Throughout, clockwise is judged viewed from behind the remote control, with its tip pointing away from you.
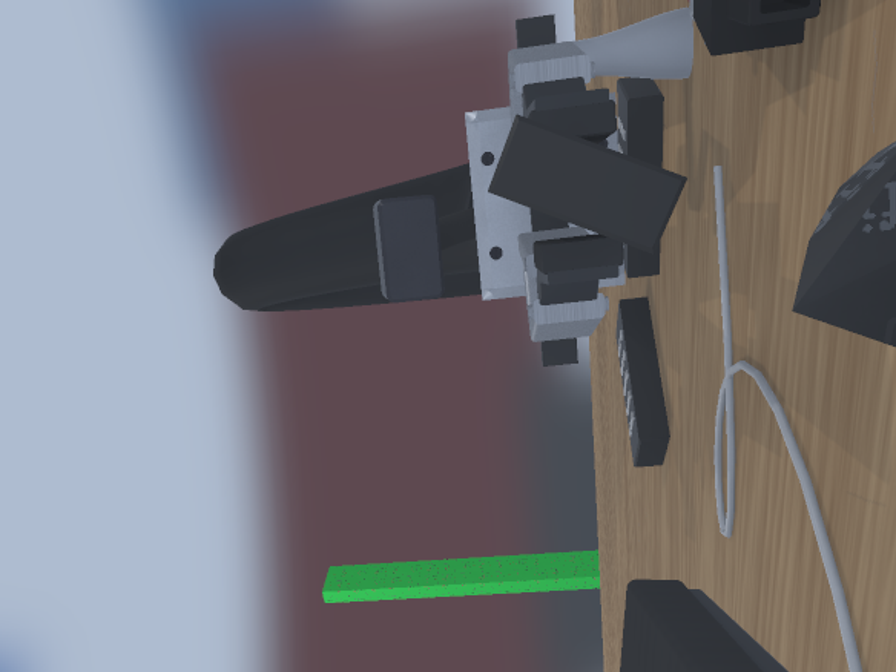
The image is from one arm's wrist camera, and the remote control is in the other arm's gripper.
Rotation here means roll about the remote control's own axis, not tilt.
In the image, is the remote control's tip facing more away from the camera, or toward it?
Toward
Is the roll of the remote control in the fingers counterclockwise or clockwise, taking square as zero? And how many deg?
27° counterclockwise
